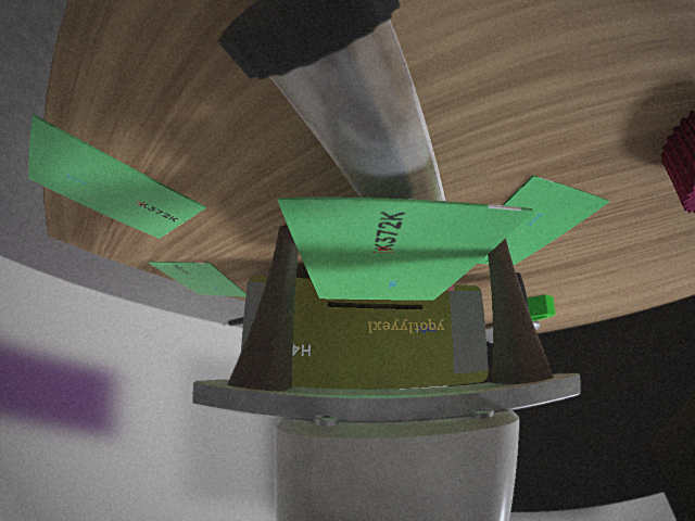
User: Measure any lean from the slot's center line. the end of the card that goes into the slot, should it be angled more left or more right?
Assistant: left
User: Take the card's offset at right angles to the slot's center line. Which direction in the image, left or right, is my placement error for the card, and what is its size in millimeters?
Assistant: Left, 6 mm
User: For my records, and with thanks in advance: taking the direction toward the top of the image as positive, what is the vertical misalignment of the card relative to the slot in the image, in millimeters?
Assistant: -4 mm
